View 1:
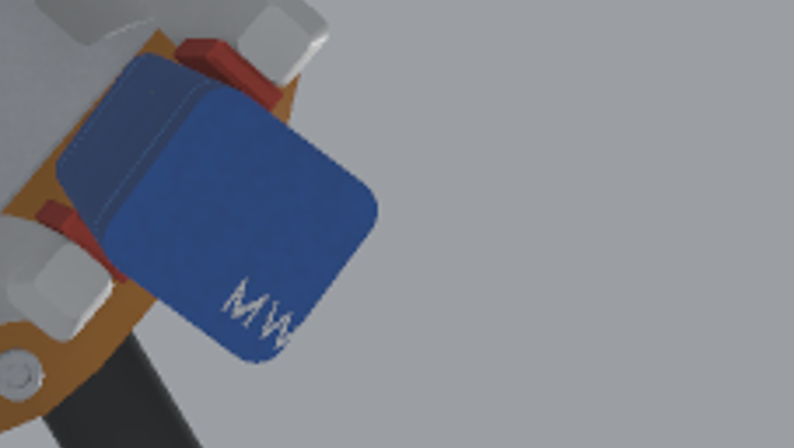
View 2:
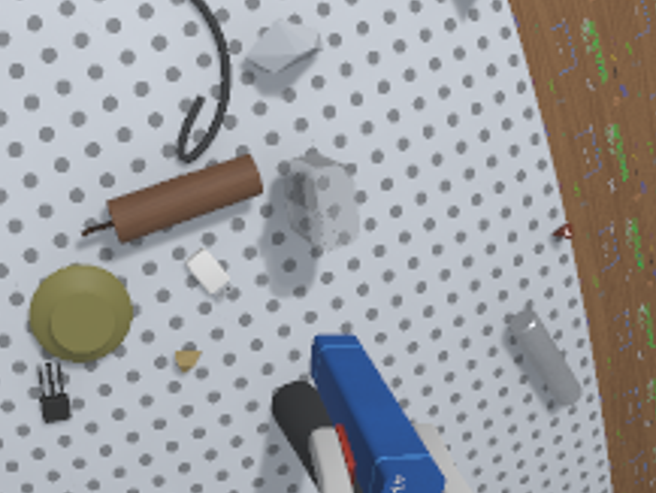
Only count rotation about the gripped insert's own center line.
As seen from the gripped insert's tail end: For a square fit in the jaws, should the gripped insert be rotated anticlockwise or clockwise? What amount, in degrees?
4° anticlockwise
